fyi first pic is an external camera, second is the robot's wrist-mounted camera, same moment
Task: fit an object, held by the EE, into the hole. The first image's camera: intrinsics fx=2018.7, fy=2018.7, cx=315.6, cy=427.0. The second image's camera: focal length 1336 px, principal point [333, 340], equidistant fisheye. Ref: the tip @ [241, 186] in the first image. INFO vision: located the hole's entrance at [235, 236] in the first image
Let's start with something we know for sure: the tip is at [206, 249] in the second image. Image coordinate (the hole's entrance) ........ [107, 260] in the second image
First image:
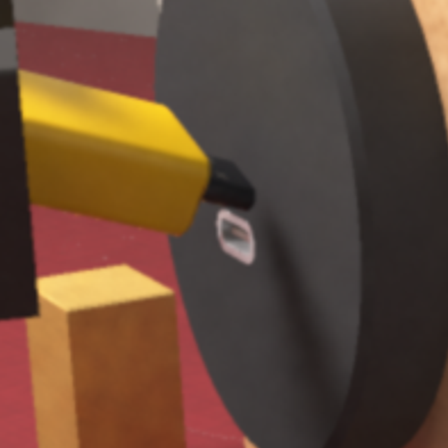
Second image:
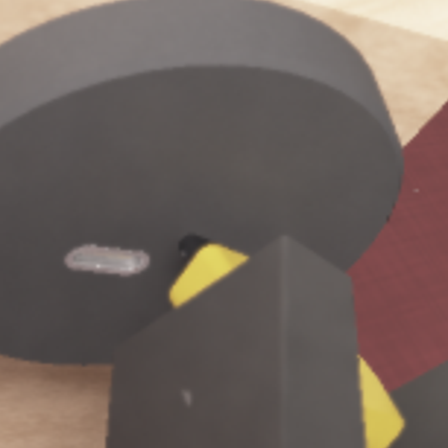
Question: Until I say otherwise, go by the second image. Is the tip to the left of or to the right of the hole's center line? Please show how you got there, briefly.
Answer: Tip at [206, 249], hole at [107, 260]
Gap along the axis ≈ 2.3 mm
Pushed straight in, it lands at [202, 232]
Its miss has a component of 98.3 px to the right
Scale that way ≈ 8.99 px/mm
Offset = 98.3 / 8.99 = 10.9 mm
Answer: right
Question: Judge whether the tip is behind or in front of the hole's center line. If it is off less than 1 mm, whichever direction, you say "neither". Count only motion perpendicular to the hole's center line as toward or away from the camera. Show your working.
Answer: The second image: tip at [206, 249], hole at [107, 260]
The first image: tip at [241, 186], hole at [235, 236]
Let g be the gap along the axis, d the offset away from the second image's camera, and s the offset to the right in the second image
s ≈ 10.9 mm
In the second image it looks 1.2 mm out along the axis: 0.83 g + 0.55 d - 0.02 s = 1.2
In the first image it looks -4.7 mm across the axis (down is positive): 0.93 d - 0.37 s = -4.7
Solving: g = 2.2 mm, d = -0.7 mm
Answer: neither
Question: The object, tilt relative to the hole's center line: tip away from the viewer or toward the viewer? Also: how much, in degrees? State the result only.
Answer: away, 14°
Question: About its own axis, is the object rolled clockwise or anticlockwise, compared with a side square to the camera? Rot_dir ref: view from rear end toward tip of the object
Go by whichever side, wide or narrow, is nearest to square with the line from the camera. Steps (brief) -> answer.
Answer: Across its tip, its midline runs from [200, 257] to [213, 240]
Square to the camera, that would run from [197, 255] to [215, 242]
So it's rolled about 24° anticlockwise
Answer: anticlockwise
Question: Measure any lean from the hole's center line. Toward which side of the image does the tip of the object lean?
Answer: Left
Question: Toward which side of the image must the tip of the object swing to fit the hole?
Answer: Right
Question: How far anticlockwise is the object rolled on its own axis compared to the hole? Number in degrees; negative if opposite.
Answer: -15
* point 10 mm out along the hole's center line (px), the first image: [142, 249]
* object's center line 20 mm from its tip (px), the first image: [49, 141]
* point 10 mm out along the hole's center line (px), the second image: [125, 335]
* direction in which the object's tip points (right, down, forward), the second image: [-0.48, -0.62, 0.62]
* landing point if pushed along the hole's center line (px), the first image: [262, 183]
